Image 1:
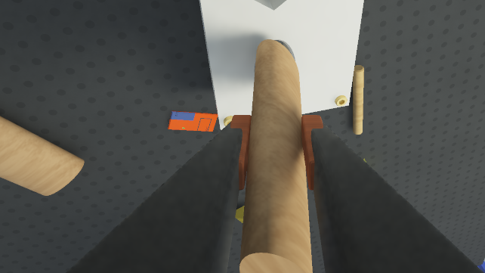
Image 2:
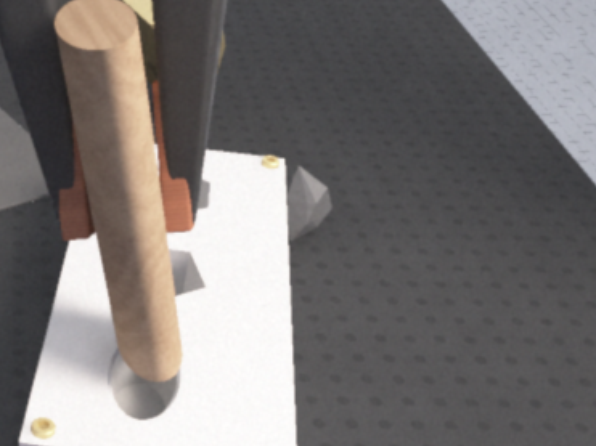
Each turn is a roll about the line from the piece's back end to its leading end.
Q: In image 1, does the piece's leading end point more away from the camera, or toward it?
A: Away
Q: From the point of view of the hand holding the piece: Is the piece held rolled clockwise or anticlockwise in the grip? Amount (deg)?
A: 20 degrees anticlockwise
